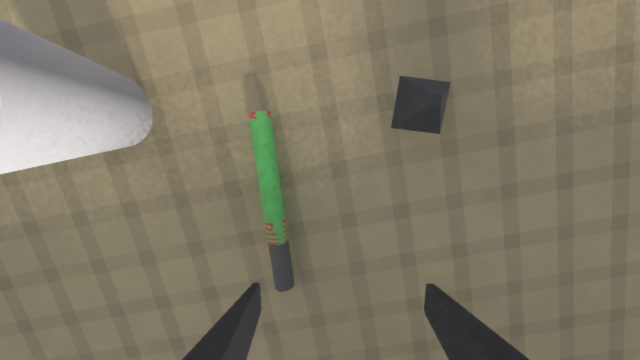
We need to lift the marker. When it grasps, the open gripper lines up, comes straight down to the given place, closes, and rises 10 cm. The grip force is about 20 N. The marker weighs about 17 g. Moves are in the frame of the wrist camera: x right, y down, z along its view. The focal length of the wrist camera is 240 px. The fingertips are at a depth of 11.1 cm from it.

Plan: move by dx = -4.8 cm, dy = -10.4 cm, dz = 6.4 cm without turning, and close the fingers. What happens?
It's held firmly, and lifts cleanly.

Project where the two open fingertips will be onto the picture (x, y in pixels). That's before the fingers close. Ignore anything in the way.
(216, 111) and (320, 111)
